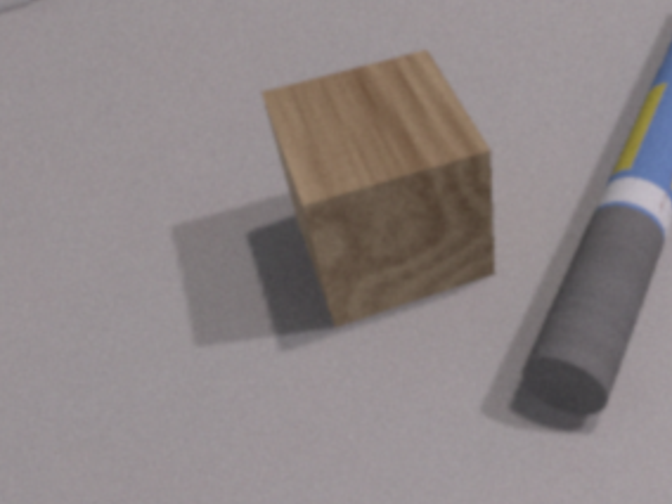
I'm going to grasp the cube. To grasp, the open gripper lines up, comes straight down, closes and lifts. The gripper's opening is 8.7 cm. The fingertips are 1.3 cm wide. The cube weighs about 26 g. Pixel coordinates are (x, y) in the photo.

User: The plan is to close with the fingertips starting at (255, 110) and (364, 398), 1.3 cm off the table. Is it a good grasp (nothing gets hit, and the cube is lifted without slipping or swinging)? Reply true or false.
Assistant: true
